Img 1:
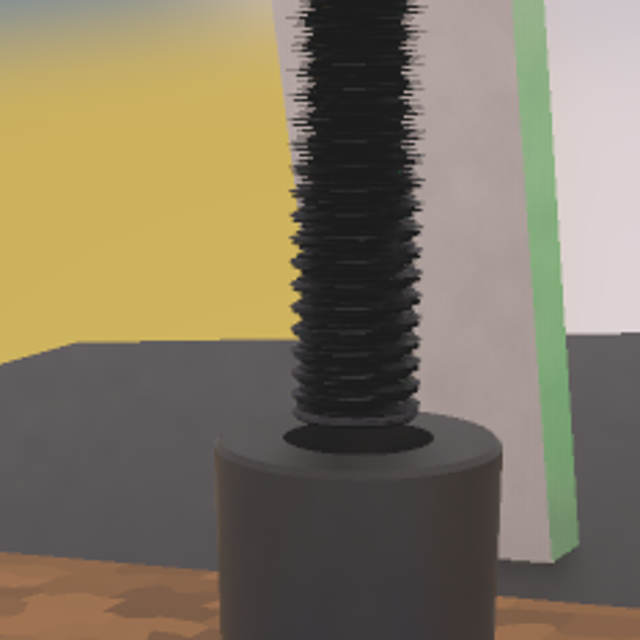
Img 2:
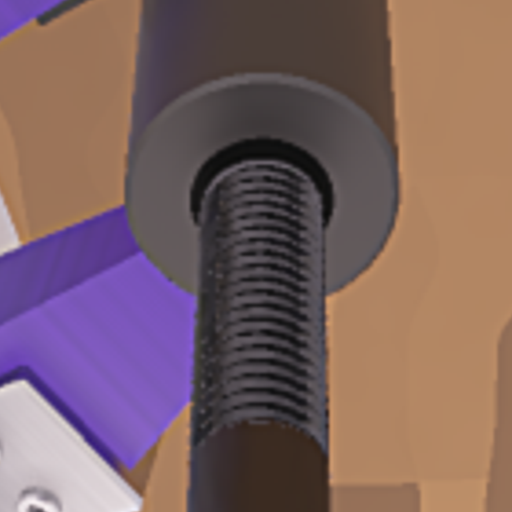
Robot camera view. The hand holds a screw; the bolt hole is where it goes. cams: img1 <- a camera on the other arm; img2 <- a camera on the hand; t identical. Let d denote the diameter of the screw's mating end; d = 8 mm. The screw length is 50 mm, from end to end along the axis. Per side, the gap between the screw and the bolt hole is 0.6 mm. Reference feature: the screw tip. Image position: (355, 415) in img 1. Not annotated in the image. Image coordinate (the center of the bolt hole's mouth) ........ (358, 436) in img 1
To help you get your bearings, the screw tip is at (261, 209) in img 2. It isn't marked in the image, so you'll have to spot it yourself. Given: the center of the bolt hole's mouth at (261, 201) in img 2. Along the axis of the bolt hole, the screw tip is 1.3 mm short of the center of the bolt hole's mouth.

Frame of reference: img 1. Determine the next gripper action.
It's lined up and straight, so push it straight in.
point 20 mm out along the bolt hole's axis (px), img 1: (360, 80)
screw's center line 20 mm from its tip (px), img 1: (357, 55)
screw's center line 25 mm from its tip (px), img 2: (258, 468)
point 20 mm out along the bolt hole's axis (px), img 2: (259, 400)
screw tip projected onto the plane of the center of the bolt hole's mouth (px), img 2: (262, 198)
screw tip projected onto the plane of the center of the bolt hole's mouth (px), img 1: (355, 436)
